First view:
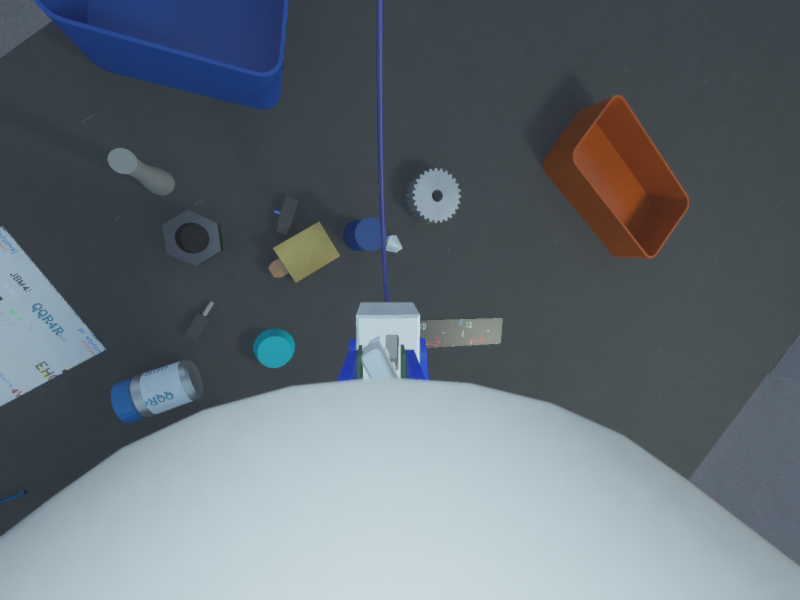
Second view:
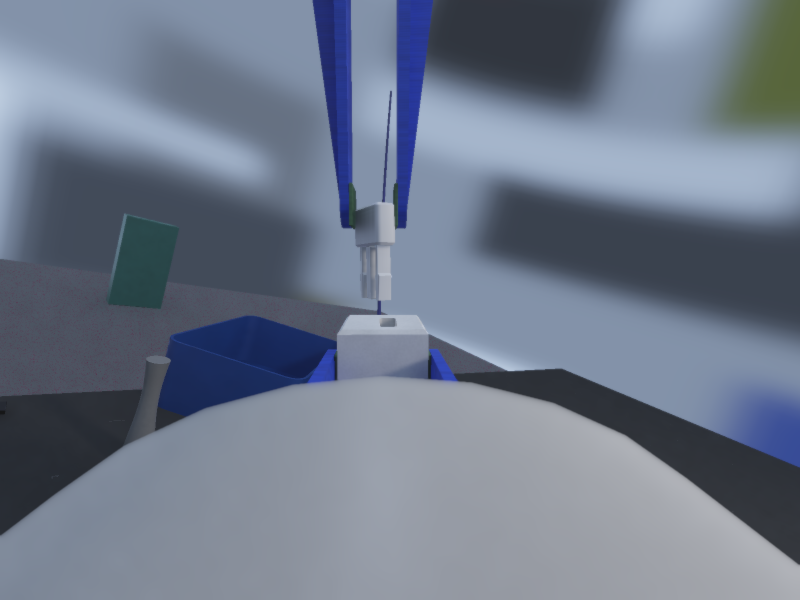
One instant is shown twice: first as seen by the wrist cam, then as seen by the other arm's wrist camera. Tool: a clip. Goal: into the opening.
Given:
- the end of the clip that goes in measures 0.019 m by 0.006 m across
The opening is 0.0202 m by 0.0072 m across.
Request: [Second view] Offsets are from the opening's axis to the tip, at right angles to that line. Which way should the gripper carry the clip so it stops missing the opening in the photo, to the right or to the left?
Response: It should carry it to the right.
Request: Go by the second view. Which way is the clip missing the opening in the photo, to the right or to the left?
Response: It's missing it to the left.
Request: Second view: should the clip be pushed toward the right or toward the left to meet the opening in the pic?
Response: toward the right
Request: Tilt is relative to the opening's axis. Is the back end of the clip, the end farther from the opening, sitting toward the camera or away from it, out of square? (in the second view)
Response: Away from it
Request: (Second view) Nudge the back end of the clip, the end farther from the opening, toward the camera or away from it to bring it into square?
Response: Toward the camera
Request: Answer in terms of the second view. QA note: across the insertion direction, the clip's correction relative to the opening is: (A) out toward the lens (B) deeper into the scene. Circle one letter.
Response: A
